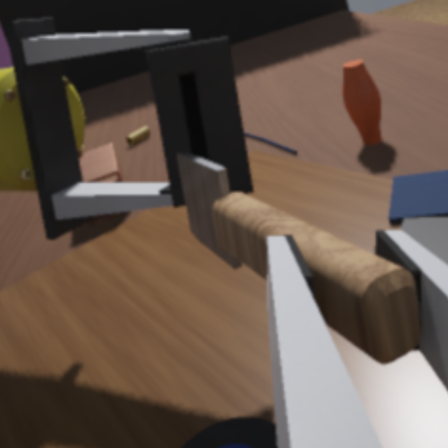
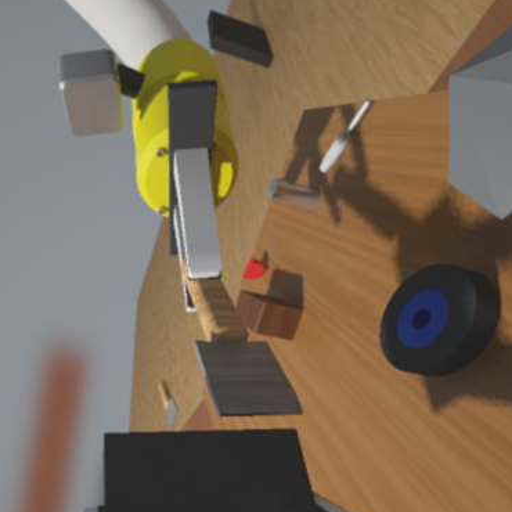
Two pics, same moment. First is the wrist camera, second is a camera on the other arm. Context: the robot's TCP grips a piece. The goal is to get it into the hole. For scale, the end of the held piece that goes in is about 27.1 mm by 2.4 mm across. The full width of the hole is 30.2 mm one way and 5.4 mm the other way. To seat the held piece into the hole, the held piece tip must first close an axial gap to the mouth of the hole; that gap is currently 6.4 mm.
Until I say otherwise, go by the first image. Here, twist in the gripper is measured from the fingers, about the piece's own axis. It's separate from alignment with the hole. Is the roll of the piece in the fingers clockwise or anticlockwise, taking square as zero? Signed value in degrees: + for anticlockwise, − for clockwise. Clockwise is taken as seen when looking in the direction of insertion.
10
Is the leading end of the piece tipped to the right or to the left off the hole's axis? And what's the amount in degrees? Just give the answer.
Left, 20 degrees
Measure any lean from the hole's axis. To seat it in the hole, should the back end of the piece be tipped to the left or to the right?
left
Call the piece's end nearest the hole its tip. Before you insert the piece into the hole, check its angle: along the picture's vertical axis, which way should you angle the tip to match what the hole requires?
Up
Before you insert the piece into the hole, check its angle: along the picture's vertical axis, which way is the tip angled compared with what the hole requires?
Down
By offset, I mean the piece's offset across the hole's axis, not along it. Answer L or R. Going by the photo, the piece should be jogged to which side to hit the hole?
R
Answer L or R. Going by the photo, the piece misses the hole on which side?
L
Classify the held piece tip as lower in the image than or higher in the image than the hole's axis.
Lower
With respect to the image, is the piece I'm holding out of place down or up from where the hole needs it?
down
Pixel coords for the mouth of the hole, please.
[193, 118]
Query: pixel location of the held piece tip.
[185, 192]
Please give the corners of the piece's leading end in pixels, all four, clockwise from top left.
[176, 153], [179, 152], [193, 230], [190, 231]
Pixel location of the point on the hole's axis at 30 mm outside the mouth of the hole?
[193, 134]
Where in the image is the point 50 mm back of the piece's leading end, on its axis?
[252, 232]
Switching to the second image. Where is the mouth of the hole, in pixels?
[187, 444]
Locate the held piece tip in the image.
[262, 414]
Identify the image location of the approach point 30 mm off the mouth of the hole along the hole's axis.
[177, 359]
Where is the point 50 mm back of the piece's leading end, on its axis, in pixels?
[221, 323]
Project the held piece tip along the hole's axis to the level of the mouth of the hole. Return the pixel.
[266, 434]
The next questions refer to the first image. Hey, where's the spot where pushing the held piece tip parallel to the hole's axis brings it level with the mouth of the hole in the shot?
[185, 186]
